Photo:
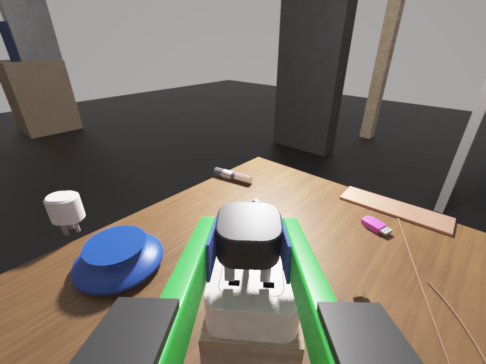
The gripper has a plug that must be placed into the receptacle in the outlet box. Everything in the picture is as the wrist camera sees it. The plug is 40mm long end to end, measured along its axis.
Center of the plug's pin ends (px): (247, 267)
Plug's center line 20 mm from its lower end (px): (248, 245)
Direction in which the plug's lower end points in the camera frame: [-0.02, 0.86, 0.51]
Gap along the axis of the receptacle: 4 mm
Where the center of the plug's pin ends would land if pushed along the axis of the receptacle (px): (247, 272)
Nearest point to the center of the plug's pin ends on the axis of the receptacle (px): (252, 267)
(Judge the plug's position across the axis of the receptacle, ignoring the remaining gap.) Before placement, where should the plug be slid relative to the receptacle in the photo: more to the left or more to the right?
It should be slid more to the right.
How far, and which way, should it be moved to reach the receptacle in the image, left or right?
3 mm right
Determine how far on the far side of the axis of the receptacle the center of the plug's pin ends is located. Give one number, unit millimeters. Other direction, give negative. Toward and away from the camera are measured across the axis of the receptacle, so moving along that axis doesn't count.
0
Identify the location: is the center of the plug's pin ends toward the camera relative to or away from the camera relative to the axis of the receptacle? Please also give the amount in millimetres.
0 mm
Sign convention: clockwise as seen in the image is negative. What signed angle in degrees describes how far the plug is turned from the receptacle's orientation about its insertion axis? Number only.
3
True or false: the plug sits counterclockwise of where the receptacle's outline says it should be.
True.
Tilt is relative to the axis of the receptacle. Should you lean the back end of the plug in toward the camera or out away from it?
away
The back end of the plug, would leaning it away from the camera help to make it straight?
Yes
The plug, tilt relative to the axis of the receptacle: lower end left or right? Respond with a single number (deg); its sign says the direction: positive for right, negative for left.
-1
